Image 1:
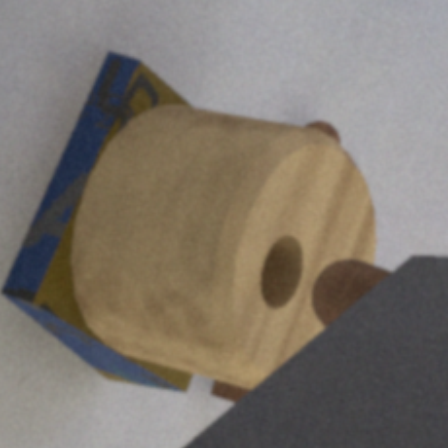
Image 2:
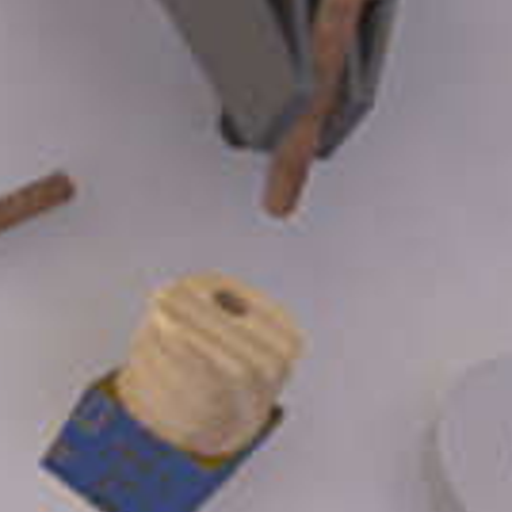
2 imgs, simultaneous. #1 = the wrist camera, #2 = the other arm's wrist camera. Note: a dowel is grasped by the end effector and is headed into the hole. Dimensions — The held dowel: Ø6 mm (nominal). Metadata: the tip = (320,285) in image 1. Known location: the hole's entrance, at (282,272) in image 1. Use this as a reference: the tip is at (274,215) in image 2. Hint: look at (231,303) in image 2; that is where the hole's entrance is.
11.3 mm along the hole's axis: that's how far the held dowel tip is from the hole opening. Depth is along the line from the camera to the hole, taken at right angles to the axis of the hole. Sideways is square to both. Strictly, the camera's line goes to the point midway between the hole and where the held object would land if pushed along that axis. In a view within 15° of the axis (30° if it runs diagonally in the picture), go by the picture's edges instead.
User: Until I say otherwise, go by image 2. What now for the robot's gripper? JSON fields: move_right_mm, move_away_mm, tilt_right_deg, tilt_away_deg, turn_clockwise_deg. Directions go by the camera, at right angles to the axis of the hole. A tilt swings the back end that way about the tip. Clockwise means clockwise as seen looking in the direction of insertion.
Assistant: {"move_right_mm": -0.2, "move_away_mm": -11.9, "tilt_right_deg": 6, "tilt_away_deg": -3, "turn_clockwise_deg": 0}
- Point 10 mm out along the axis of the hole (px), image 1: (377,293)
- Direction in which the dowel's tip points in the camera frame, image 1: [-0.83, -0.22, 0.51]
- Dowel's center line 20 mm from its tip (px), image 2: (310,104)
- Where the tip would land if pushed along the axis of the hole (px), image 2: (248,270)
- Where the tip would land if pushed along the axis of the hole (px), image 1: (206,260)
